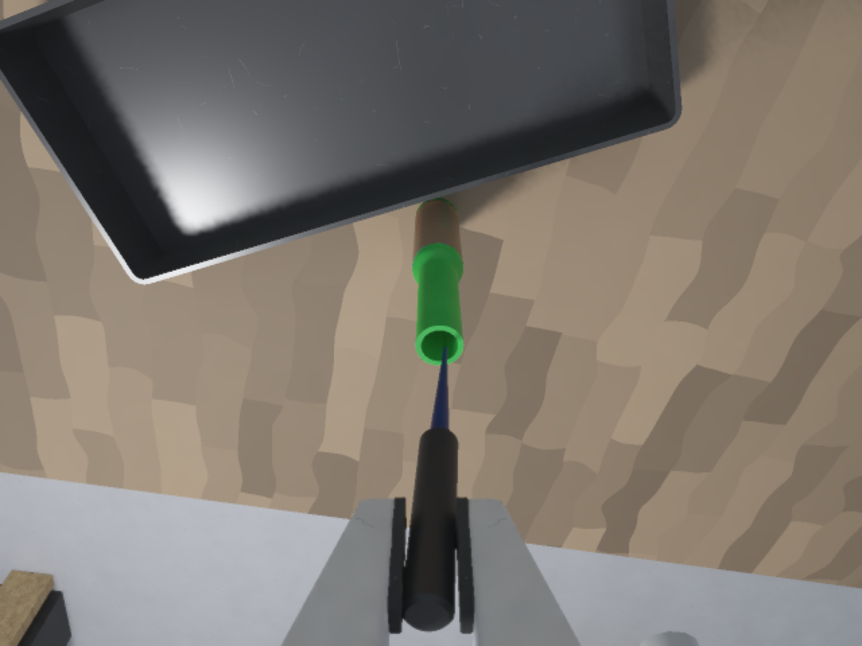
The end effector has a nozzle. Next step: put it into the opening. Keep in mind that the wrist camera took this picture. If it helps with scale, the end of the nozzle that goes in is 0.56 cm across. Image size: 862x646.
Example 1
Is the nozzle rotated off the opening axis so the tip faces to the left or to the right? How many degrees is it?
Right, 3°
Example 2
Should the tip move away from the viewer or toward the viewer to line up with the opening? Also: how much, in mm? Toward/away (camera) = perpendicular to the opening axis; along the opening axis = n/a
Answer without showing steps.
Toward, 0.1 mm
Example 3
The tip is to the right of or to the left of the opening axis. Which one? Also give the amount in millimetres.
Right, 1.9 mm
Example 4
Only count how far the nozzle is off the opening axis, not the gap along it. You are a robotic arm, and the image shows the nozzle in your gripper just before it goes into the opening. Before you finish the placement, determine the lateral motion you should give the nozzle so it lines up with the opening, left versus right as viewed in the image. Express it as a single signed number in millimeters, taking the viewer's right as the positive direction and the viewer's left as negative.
-1.9 mm
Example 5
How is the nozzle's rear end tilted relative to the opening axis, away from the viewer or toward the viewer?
Toward
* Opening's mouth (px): (439, 346)
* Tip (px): (445, 347)
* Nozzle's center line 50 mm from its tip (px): (438, 442)
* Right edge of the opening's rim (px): (458, 345)
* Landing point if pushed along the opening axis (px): (445, 346)
